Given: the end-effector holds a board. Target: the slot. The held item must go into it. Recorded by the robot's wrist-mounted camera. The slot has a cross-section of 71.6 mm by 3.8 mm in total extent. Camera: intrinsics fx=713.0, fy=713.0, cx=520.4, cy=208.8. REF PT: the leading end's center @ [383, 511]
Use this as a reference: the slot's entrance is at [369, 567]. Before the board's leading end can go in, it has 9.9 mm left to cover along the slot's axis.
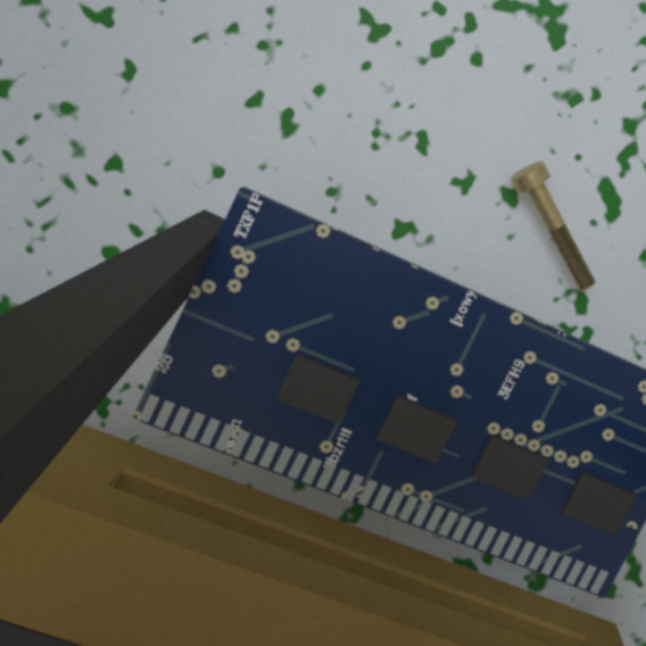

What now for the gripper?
Shift the board 2 mm right and 3 mm to the far side. Then guide it straight in.

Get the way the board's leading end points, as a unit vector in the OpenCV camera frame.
[-0.45, 0.89, 0.07]

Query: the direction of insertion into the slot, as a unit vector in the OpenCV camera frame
[-0.45, 0.89, 0.07]

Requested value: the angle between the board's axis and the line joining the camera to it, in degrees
61

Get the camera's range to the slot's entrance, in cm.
11.5 cm

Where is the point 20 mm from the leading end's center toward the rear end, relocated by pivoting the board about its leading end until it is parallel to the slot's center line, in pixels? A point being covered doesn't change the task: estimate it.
[447, 384]

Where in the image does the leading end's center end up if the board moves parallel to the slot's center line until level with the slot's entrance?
[352, 573]

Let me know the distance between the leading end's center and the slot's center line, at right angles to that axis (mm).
3
